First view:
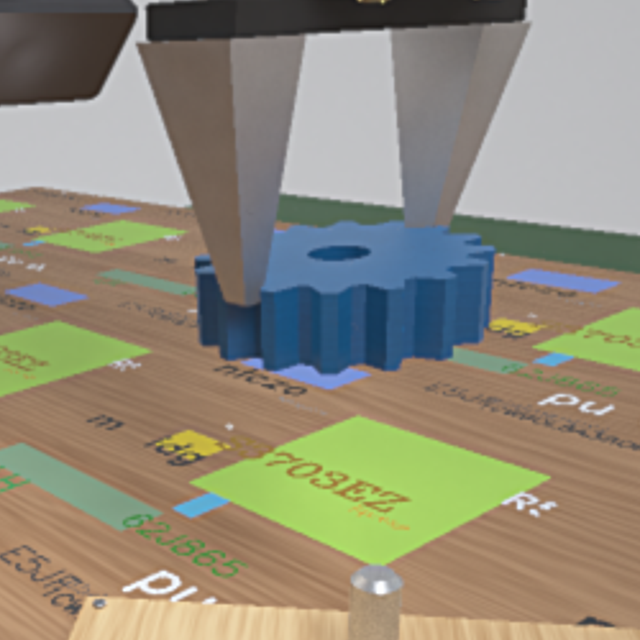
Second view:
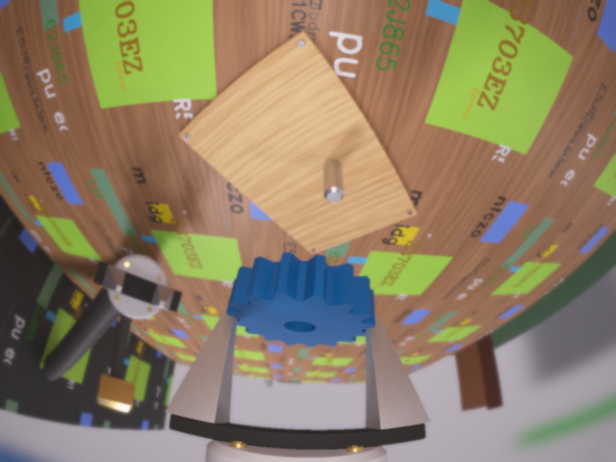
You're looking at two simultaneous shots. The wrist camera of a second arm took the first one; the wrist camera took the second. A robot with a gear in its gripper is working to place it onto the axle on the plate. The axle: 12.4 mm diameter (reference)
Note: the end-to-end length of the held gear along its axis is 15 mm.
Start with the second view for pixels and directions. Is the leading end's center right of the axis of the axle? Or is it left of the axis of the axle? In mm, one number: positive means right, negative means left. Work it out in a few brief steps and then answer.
Leading end at [303, 293], axle at [334, 197]
Gap along the axis ≈ 64.4 mm
Pushed straight on, it lands at [309, 191]
Its miss has a component of 24.9 px left
Scale that way ≈ 1.71 px/mm
Offset = 24.9 / 1.71 = 14.6 mm
=> -14.6
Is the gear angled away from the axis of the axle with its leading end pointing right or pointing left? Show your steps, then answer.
Leading end at [303, 293]
10 mm back along its center line: [301, 314]
If it were straight, that would be at [302, 314]
The difference has a component of 0.8 px left
At about 2.46 px/mm, that's 0.8 / 2.46 = 0.3 mm
Its tail end leans asin(0.3 / 10) = 2° that way, so its leading end points right
=> right
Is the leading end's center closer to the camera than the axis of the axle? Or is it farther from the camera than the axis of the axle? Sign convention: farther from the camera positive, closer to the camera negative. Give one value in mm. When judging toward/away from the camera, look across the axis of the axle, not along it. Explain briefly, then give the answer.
The second view: leading end at [303, 293], axle at [334, 197]
The first view: leading end at [338, 326], axle at [377, 573]
Let g be the gap along the axis, d the offset away from the second view's camera, and s the offset to the right in the second view
s ≈ -14.5 mm
In the second view it looks 39.7 mm out along the axis: 0.67 g + 0.74 d + 0.05 s = 39.7
In the first view it looks 50.8 mm out along the axis: 0.87 g - 0.25 d + 0.43 s = 50.8
Solving: g = 64.5 mm, d = -3.8 mm
=> -3.8
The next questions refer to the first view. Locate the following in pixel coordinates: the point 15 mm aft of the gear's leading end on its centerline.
[339, 254]
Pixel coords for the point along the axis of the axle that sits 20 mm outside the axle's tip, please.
[381, 498]
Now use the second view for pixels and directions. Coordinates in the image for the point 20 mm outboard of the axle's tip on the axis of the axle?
[335, 222]
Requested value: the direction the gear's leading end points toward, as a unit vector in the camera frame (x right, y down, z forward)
[0.08, -0.75, 0.65]
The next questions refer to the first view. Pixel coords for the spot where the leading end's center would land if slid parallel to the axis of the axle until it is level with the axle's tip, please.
[328, 591]
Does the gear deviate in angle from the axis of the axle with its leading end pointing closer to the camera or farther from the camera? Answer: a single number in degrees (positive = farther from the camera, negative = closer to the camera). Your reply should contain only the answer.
1
